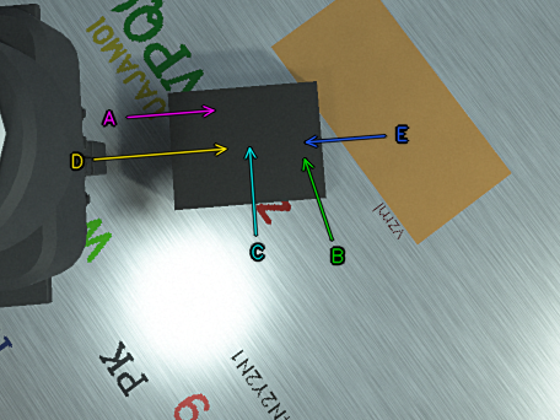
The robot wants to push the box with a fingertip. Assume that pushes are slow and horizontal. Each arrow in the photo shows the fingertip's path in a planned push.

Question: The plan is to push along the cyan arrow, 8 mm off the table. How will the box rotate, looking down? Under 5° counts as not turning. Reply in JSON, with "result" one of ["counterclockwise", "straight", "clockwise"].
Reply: {"result": "straight"}
